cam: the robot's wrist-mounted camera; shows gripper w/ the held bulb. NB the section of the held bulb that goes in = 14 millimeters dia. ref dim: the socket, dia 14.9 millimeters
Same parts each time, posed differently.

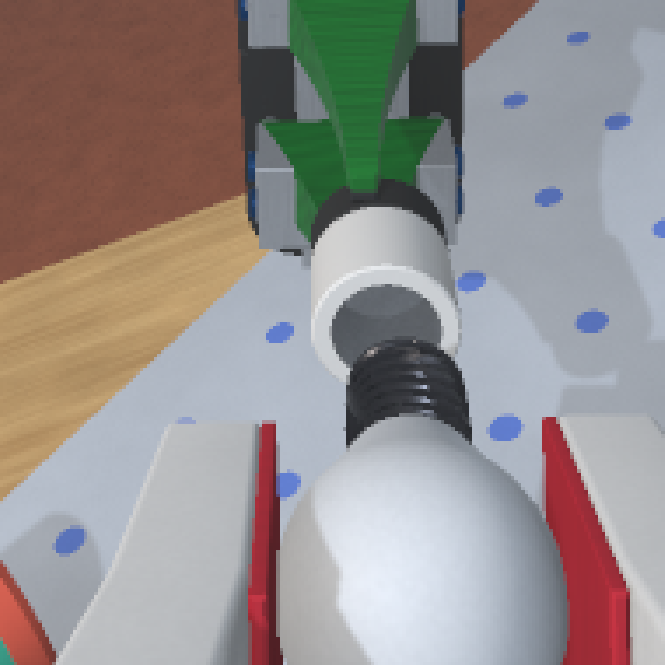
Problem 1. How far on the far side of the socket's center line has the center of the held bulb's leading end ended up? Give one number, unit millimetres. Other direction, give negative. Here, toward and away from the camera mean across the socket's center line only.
-9.5

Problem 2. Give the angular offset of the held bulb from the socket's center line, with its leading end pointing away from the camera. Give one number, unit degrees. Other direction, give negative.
+1

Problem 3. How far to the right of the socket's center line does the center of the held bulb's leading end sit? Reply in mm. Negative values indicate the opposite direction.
+1.7
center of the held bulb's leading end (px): x=405, y=386
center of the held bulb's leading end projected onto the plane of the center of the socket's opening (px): x=393, y=269
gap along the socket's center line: 23.5 mm

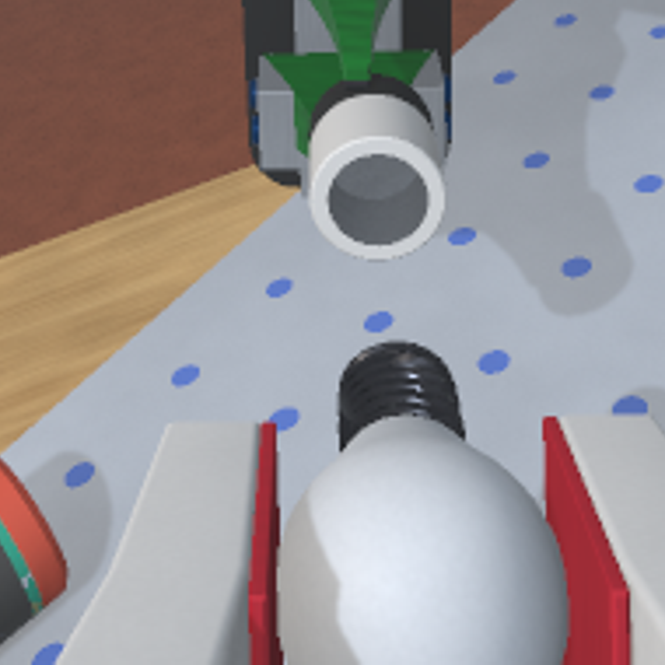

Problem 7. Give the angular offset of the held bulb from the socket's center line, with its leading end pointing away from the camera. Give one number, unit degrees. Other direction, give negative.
0

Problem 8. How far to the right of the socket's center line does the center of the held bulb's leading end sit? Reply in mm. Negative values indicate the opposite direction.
-0.2
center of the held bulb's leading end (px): x=396, y=390
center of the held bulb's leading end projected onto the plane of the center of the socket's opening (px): x=376, y=200
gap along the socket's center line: 44.8 mm

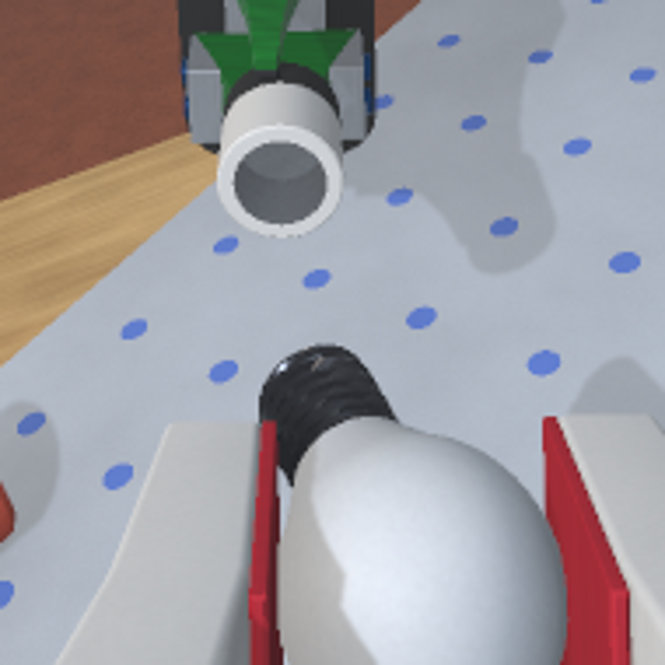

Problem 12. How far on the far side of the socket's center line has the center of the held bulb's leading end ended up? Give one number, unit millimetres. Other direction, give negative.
-7.6

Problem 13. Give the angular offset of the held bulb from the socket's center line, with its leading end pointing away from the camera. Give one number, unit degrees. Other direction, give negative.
+2

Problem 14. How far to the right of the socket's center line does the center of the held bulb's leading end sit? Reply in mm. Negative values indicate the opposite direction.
+4.4
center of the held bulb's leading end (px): x=313, y=394
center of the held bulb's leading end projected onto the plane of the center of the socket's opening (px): x=308, y=140
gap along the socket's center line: 59.9 mm

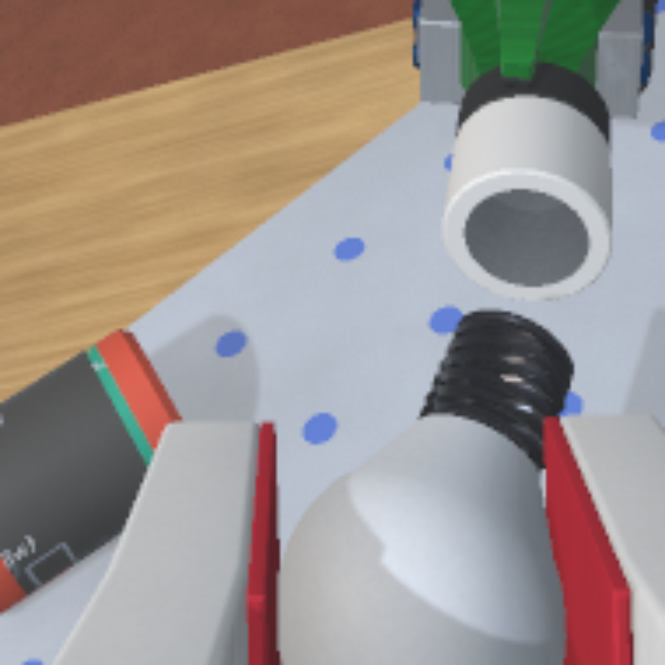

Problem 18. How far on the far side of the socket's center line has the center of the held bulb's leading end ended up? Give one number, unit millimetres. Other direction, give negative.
+2.2

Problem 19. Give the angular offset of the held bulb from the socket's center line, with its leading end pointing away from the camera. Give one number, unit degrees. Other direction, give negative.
-12

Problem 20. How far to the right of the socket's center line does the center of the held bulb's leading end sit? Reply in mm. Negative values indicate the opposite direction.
-0.4
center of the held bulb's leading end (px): x=515, y=348
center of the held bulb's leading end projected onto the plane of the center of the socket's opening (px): x=522, y=252
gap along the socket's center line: 15.5 mm

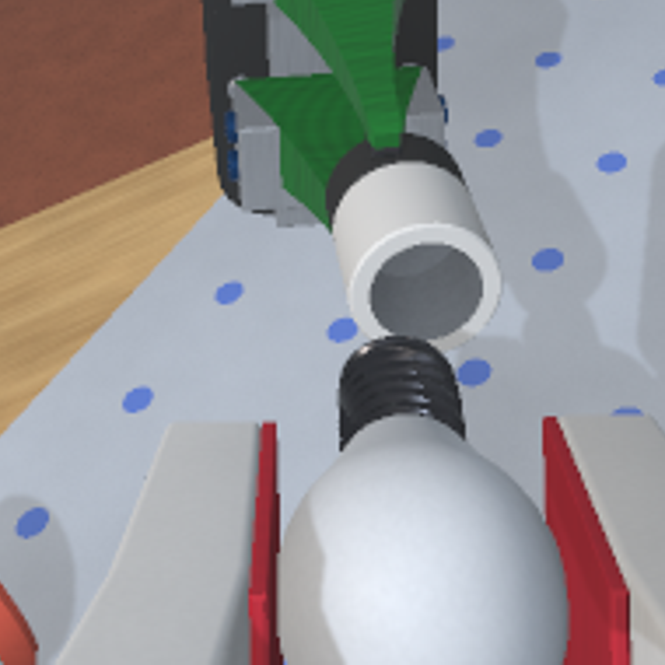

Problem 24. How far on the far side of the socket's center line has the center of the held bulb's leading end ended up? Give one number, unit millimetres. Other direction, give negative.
-3.3

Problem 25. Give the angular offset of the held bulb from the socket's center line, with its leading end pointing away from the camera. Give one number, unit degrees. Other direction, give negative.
+3

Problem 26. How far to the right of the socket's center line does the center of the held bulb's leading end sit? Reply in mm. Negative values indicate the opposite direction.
-6.6
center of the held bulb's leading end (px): x=397, y=383
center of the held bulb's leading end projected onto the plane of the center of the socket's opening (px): x=371, y=286
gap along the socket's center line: 18.3 mm
